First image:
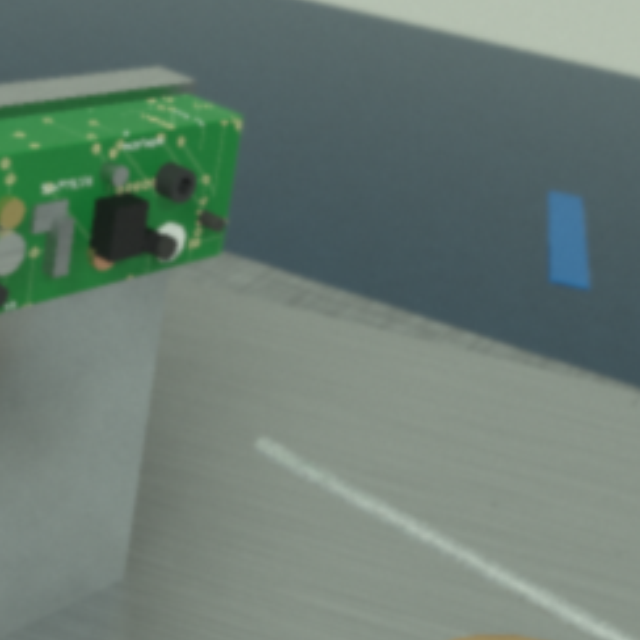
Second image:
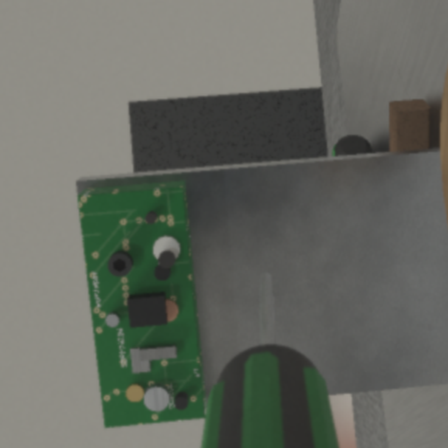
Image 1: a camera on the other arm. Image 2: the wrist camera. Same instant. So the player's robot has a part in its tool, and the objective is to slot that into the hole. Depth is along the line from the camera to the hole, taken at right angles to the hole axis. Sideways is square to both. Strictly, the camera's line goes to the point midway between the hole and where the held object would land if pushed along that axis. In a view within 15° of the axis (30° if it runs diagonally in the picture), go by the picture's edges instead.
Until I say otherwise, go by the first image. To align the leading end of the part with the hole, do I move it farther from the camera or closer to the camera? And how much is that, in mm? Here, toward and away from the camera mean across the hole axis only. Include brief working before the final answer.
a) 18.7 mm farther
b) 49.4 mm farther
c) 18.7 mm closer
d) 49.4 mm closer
The first image: tip at (259,443), hole at (184,186)
The second image: tip at (265,277), hole at (119,265)
Let g be the gap along the axis, d the offset away from the first image's camera, and s the offset downward in the first image
s ≈ 35.6 mm
In the first image it looks 31.5 mm out along the axis: 0.78 g + 0.62 d - 0.05 s = 31.5
In the second image it looks -14.2 mm out along the axis: 0.23 g - 0.97 d - 0.07 s = -14.2
Solving: g = 27.8 mm, d = 18.7 mm
=> c

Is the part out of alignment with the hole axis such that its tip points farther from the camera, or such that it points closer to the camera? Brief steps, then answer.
Tip at (259,443)
50 mm back along its center line: (492,571)
If it were straight, that would be at (493,581)
The difference has a component of 4.6 px closer to the camera
At about 2.42 px/mm, that's 4.6 / 2.42 = 1.9 mm
Its rear end leans asin(1.9 / 50) = 2° that way, so its tip points farther from the camera
=> farther

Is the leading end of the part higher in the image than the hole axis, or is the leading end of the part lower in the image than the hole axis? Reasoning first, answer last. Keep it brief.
Tip at (259,443), hole at (184,186)
Gap along the axis ≈ 28.0 mm
Pushed straight in, it lands at (152,381)
Its miss has a component of 187.5 px down in the image
Scale that way ≈ 5.27 px/mm
Offset = 187.5 / 5.27 = 35.6 mm
=> lower

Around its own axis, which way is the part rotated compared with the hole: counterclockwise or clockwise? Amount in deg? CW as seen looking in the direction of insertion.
Hard to tell from this view: somewhere between 30° clockwise and 3° counterclockwise. I'd look again from closer, or from another side.

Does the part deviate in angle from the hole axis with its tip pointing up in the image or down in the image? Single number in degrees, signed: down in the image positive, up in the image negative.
+1

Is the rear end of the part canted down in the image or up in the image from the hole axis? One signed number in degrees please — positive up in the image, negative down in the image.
+1
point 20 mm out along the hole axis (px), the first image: (263,222)
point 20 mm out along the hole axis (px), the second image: (111,280)
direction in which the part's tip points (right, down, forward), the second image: [-0.04, -0.20, 0.98]
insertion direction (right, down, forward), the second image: [-0.08, -0.18, 0.98]
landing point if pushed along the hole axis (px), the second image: (261,256)

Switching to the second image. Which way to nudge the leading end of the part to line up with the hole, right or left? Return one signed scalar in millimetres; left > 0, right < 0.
+40.1

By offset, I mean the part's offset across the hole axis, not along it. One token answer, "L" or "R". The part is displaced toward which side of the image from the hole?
R

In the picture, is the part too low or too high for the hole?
It's too high in the picture.

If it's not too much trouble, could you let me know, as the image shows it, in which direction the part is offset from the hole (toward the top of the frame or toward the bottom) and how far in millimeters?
Toward the top of the frame, 1.9 mm
